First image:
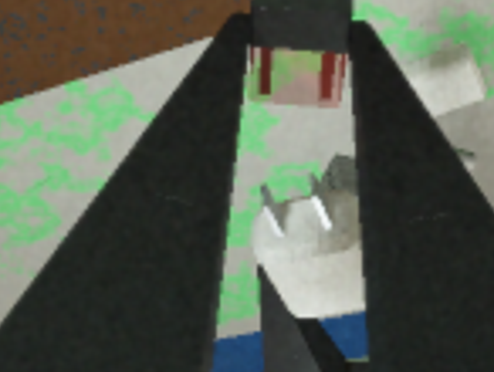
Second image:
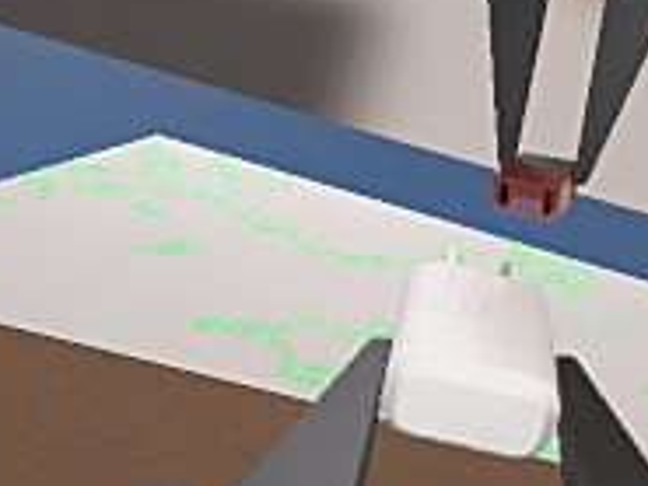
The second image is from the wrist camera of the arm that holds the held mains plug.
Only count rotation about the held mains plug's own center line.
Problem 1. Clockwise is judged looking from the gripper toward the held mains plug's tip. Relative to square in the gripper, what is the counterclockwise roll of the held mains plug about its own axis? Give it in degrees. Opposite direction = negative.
-8
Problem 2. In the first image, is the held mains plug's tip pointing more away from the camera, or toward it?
toward
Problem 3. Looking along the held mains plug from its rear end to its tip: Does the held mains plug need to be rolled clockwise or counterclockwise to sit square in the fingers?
counterclockwise
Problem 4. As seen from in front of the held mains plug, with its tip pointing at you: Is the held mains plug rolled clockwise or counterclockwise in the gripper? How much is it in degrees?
8 degrees counterclockwise
